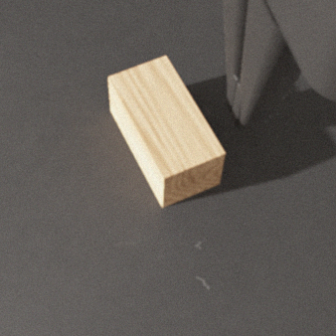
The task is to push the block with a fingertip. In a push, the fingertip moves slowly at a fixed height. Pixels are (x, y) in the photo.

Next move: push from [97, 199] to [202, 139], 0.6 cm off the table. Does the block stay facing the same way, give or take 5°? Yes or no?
No
